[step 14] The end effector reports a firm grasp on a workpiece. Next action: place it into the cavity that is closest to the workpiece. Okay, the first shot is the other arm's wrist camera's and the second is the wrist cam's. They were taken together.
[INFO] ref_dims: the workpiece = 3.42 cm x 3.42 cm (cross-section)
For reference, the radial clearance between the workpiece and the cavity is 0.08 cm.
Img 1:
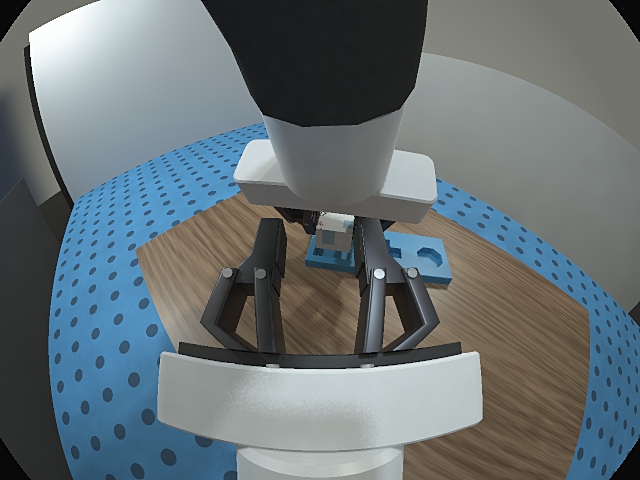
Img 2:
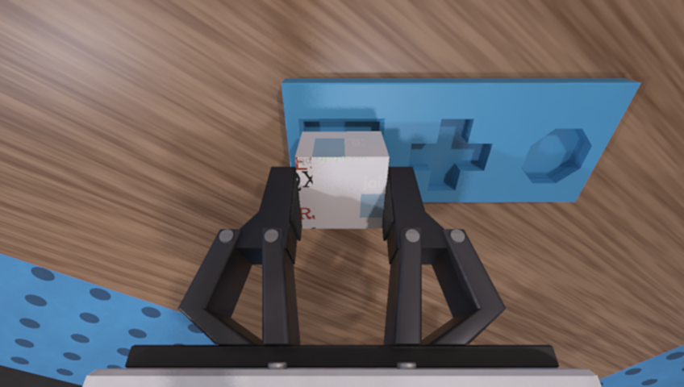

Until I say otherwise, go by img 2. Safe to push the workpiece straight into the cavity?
Yes. It's lined up and straight, so slide it straight in.
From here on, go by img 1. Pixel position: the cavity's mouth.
x=334, y=244
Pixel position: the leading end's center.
x=334, y=238
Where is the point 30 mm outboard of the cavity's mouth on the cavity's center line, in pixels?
x=336, y=222
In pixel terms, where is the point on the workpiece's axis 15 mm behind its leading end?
x=335, y=227
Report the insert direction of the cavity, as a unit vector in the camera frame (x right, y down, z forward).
[-0.02, 0.74, 0.68]
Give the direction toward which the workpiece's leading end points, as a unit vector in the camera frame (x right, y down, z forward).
[-0.02, 0.73, 0.68]
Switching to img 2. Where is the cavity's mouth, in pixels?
x=341, y=157
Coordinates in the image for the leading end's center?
x=341, y=166
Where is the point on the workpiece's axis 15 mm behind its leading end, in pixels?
x=341, y=182
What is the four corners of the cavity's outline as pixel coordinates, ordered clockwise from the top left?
x=302, y=122, x=380, y=122, x=375, y=188, x=307, y=188
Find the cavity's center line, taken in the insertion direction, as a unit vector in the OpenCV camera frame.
[0.00, -0.55, 0.84]
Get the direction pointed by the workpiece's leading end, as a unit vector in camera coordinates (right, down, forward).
[-0.01, -0.56, 0.83]
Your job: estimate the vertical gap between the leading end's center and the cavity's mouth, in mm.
8.3
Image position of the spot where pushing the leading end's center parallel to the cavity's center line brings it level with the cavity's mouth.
x=341, y=158
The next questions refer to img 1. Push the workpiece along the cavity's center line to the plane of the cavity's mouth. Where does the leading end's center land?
x=334, y=244
